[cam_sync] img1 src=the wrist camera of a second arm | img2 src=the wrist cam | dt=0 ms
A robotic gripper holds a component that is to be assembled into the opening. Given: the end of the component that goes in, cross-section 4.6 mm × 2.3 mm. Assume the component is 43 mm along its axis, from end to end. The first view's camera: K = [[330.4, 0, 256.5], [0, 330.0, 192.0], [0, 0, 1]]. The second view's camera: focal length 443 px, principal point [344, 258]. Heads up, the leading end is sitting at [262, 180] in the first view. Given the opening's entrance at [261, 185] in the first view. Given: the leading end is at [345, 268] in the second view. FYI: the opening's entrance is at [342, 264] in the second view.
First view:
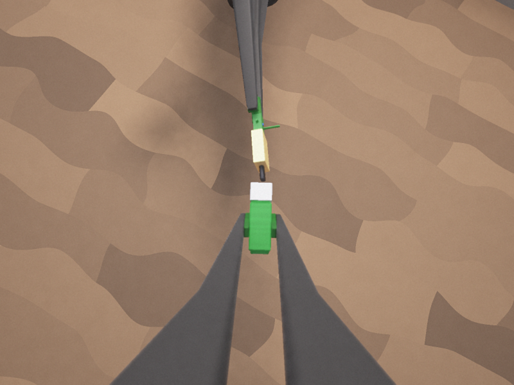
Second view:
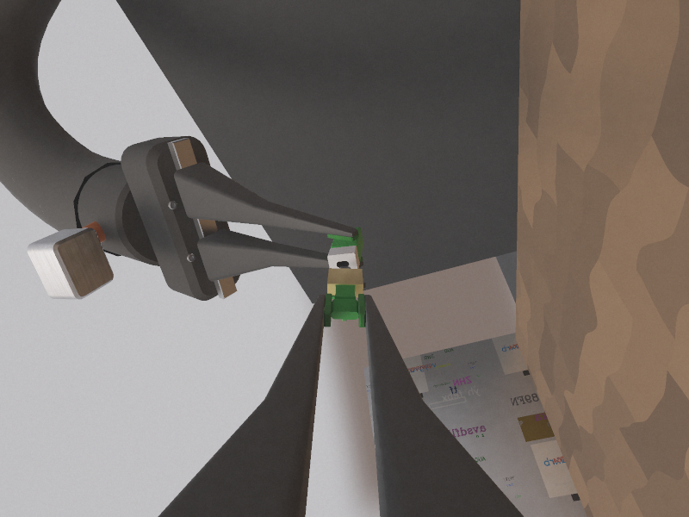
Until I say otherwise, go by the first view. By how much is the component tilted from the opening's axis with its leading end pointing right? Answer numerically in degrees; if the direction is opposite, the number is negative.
+5
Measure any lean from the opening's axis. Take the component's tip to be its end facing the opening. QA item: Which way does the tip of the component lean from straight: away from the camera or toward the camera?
The tip leans 8° toward the camera.
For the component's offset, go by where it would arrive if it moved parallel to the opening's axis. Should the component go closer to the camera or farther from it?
Closer
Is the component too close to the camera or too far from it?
Too far
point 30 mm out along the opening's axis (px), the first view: [262, 123]
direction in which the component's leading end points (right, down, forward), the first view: [0.07, 0.94, -0.34]
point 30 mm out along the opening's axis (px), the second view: [332, 301]
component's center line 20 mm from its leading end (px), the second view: [345, 287]
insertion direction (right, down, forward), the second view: [0.12, -0.44, 0.89]
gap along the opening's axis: 0.31 cm
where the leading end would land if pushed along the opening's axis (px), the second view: [346, 265]
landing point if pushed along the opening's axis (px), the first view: [262, 186]
